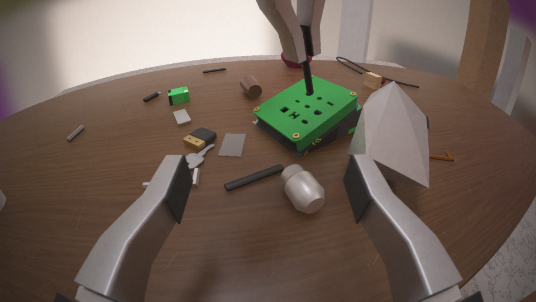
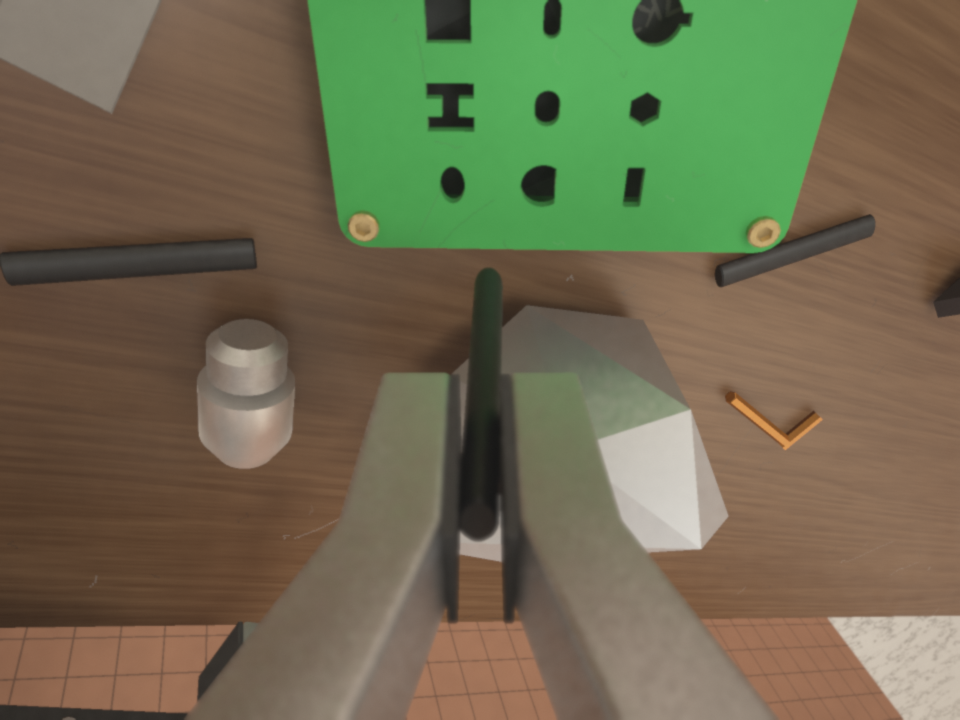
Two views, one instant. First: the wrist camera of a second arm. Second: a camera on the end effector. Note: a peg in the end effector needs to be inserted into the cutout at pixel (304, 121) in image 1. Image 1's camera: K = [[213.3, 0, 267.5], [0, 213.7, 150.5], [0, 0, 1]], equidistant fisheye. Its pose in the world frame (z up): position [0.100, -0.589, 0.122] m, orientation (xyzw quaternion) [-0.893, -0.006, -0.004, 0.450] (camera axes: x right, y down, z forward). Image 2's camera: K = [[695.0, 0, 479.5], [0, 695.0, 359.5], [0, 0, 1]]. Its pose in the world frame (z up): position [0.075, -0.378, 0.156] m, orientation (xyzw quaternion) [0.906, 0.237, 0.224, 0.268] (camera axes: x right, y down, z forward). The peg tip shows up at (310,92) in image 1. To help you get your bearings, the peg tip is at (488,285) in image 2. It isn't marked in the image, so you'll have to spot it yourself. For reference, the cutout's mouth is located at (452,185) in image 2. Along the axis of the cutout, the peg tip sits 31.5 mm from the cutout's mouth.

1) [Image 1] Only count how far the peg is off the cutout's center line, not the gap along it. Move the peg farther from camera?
No
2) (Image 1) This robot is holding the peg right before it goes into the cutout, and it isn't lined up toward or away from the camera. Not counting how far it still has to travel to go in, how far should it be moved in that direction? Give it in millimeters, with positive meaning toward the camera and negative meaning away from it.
+1.7 mm
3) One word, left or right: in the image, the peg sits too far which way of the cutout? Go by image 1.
right
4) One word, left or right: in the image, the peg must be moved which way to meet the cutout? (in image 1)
left
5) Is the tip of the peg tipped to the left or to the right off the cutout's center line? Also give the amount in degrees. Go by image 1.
0°
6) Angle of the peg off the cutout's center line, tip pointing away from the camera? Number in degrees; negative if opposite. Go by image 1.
0
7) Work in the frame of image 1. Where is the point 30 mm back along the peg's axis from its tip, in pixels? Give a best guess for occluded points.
(305,61)
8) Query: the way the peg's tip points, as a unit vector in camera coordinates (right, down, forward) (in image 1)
[0.24, 0.66, 0.71]
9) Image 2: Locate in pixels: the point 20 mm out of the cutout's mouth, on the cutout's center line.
(445,230)
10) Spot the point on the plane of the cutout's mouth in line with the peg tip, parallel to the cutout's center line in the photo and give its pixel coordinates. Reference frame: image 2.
(492,205)
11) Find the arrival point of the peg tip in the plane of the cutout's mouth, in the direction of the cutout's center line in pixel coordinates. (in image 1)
(314,119)
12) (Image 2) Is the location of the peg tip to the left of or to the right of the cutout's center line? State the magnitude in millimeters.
Right, 8.7 mm
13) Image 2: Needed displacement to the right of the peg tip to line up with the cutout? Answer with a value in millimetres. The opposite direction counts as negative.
-8.7
